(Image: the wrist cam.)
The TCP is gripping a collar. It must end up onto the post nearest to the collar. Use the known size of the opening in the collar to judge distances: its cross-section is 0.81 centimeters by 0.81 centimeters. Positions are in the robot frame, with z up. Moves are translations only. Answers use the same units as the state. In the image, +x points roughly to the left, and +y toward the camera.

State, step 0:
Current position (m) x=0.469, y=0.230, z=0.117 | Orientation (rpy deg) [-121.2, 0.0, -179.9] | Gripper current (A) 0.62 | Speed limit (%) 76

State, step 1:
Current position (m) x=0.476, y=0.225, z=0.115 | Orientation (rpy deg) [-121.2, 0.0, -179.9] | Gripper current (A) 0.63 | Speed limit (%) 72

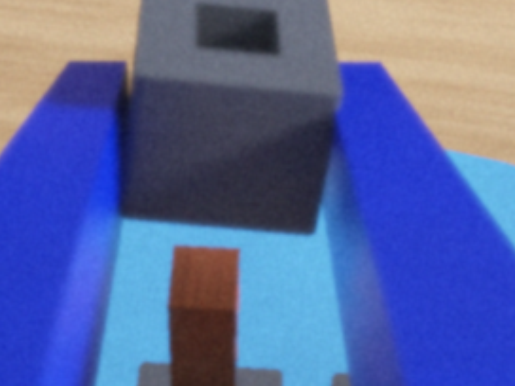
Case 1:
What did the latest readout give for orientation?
[-121.2, 0.0, -179.9]
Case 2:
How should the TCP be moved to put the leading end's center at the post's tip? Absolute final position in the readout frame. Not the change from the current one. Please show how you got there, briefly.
Now at x=0.476, y=0.225, z=0.115
Move by x=0.001, y=0.001, z=-0.018
x: 0.476 + 0.001 = 0.477
y: 0.225 + 0.001 = 0.226
z: 0.115 - 0.018 = 0.097
Final answer: x=0.477, y=0.226, z=0.097
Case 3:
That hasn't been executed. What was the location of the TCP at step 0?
x=0.469, y=0.230, z=0.117
